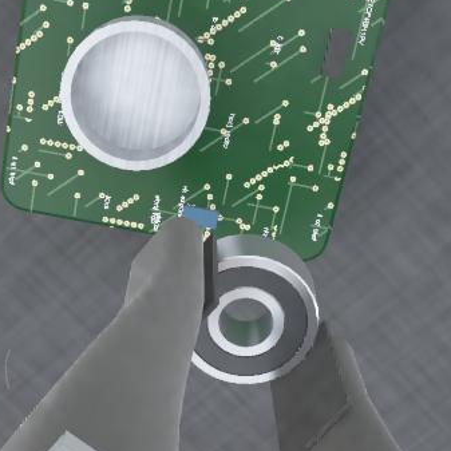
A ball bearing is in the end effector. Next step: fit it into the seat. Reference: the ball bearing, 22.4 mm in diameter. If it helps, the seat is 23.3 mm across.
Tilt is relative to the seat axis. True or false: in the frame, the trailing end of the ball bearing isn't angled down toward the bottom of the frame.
False

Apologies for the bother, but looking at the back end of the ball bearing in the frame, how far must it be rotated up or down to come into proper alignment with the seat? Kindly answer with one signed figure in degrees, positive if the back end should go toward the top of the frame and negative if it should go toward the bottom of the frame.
+3°

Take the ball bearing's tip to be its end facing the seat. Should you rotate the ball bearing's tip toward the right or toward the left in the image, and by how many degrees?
Toward the left, 2°

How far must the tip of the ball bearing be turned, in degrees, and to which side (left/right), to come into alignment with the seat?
2 degrees, left

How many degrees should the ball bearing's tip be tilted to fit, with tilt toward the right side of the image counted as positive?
-2°

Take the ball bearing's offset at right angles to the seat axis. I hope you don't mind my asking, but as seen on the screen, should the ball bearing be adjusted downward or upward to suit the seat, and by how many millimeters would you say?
Upward, 27.6 mm

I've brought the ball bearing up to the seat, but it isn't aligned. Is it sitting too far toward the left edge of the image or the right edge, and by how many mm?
The right edge, 19.0 mm
